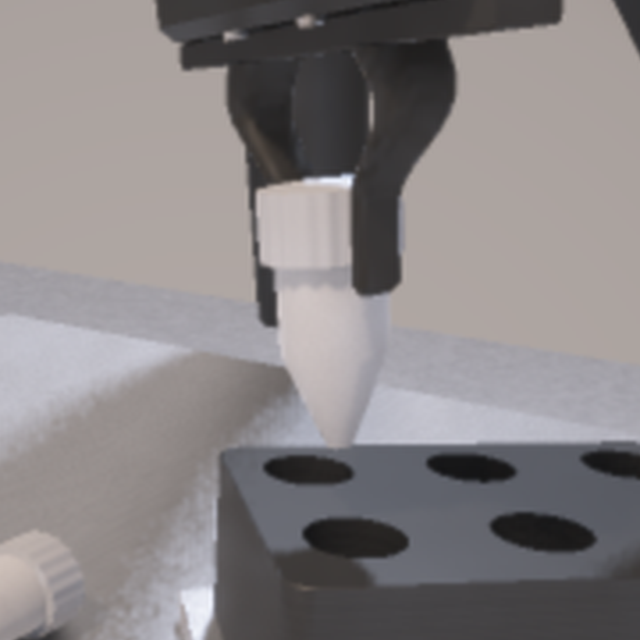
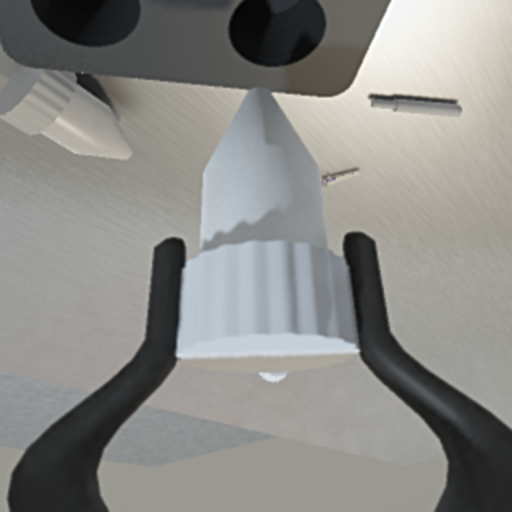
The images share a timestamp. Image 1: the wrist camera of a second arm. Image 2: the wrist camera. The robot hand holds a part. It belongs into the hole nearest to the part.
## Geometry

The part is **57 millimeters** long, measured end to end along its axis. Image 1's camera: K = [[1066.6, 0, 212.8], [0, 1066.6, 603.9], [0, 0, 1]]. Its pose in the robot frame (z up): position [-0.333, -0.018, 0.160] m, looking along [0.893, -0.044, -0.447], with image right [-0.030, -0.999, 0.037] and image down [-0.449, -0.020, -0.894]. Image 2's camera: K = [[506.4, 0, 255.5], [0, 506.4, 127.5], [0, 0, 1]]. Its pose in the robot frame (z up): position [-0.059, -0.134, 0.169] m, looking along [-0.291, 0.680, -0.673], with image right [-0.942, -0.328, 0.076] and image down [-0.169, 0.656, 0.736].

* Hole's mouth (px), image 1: x=355, y=537
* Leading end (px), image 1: x=339, y=444
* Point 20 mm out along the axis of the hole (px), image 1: x=363, y=457
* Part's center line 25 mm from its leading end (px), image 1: x=334, y=337
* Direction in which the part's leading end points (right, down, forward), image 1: [0.10, 0.89, 0.44]
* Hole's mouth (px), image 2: x=277, y=29
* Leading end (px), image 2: x=259, y=95
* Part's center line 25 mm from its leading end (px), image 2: x=262, y=189
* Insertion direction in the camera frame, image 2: [-0.08, -0.74, 0.67]
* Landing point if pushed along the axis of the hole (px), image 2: x=252, y=40
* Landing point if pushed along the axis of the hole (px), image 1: x=331, y=528
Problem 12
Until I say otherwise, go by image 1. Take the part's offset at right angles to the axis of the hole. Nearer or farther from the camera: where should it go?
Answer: nearer
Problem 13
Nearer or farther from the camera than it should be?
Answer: farther
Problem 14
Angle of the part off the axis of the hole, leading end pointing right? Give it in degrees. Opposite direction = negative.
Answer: 7.6
